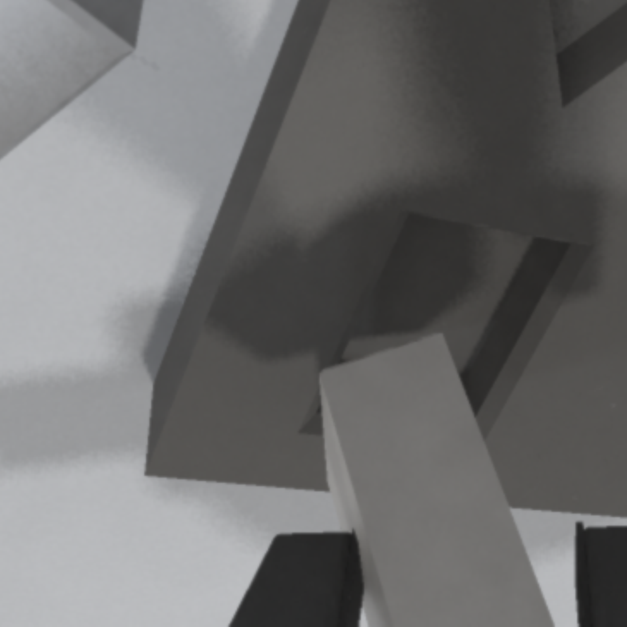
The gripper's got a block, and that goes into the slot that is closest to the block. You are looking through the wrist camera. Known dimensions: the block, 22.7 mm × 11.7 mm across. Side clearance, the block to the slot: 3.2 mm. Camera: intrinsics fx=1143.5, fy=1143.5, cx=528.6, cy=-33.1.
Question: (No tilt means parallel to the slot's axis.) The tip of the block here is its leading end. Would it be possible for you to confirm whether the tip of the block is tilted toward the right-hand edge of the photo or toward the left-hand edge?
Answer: It is tilted toward the left-hand edge.
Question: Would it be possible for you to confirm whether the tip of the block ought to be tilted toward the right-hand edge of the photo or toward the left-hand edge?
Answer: It ought to be tilted toward the right-hand edge.
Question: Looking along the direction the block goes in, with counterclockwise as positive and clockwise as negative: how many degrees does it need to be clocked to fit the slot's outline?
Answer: -22°
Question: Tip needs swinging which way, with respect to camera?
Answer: Away from the camera.
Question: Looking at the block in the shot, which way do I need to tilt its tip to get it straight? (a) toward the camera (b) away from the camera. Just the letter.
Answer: b
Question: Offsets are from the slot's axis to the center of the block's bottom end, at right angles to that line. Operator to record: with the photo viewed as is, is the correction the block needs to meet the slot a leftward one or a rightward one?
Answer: Rightward
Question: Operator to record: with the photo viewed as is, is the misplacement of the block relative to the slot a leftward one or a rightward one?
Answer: Leftward
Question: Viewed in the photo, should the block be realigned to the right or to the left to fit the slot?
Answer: Right
